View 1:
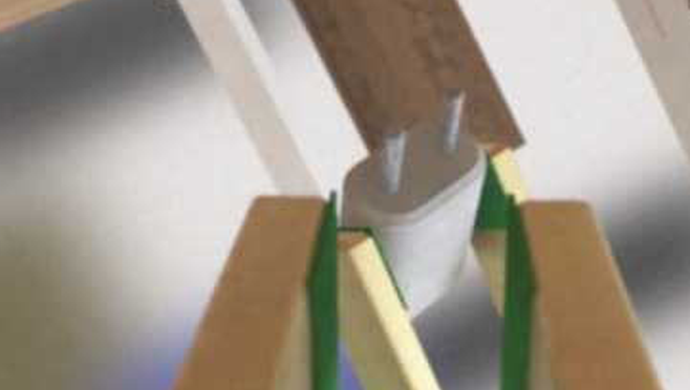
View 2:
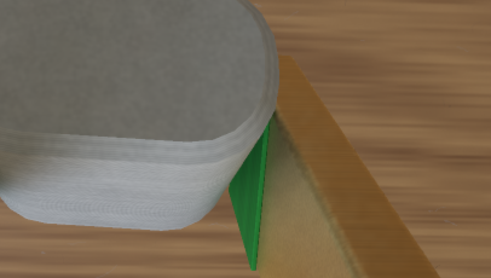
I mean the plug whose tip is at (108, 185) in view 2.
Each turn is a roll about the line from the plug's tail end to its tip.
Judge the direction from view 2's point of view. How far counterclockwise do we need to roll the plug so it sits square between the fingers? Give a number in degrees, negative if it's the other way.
3.0

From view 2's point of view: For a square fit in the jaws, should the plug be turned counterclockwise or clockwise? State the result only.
Counterclockwise

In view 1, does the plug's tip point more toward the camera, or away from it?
Toward

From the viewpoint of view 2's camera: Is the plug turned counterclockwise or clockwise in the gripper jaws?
Clockwise

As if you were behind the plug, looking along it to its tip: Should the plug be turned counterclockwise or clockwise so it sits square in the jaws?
Counterclockwise

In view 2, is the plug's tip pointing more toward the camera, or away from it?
Away
